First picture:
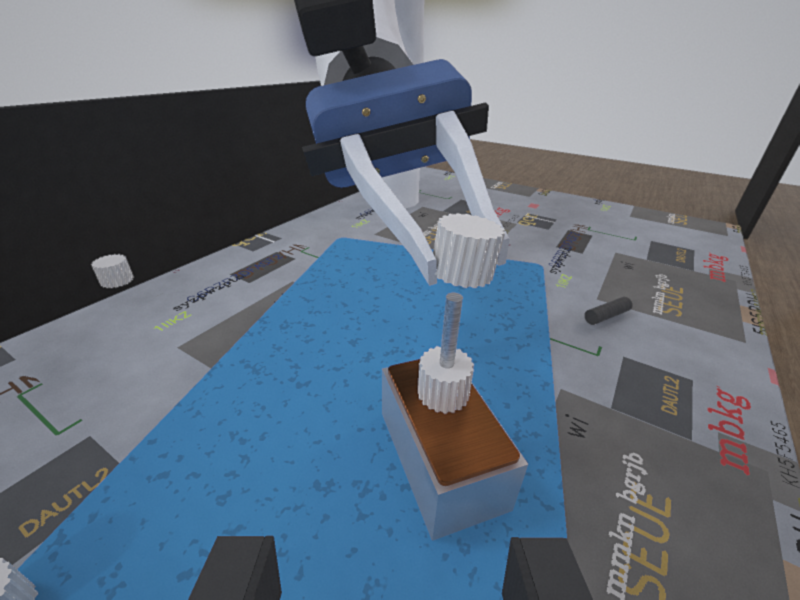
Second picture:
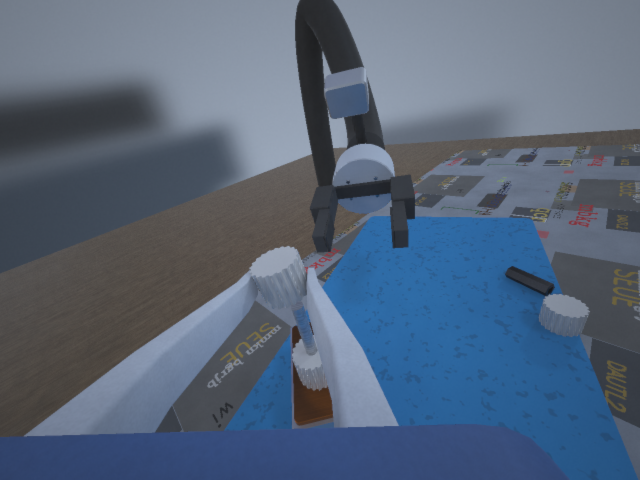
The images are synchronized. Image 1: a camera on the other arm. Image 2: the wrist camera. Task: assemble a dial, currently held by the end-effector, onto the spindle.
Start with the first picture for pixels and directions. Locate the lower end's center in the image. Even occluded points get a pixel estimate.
(461, 272)
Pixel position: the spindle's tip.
(454, 297)
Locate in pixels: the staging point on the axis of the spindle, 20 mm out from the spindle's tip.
(458, 259)
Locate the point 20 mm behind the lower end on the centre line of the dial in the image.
(470, 231)
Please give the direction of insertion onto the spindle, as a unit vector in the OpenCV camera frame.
[-0.02, 0.84, 0.55]
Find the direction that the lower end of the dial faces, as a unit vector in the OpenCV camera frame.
[-0.11, 0.84, 0.53]
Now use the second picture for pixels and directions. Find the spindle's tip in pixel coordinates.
(297, 305)
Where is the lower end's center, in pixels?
(288, 291)
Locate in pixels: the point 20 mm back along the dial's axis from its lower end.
(275, 264)
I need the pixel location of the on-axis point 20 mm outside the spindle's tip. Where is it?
(288, 280)
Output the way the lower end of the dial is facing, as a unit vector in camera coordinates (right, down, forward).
[0.30, 0.84, 0.44]
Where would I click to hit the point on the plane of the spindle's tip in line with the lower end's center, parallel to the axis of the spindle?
(293, 307)
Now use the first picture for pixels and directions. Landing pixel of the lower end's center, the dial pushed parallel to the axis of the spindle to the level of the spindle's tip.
(458, 295)
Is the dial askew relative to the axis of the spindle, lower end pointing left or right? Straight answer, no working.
Left
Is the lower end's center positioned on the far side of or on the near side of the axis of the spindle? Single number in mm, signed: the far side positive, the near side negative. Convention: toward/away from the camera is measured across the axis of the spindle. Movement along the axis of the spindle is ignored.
1.5
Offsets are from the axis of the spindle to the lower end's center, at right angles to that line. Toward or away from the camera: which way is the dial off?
Away from the camera
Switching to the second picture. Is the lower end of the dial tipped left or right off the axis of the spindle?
Right
